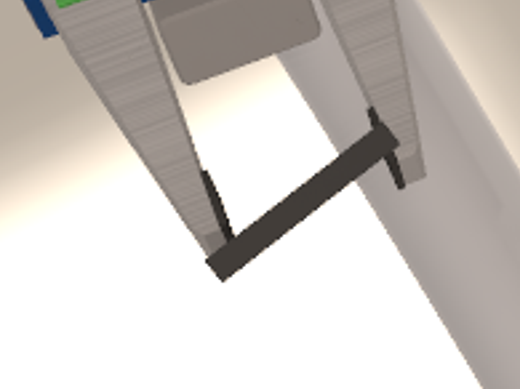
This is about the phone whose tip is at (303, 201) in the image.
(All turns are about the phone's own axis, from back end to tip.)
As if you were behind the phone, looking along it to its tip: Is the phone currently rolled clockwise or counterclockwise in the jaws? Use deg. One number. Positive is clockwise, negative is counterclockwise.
17
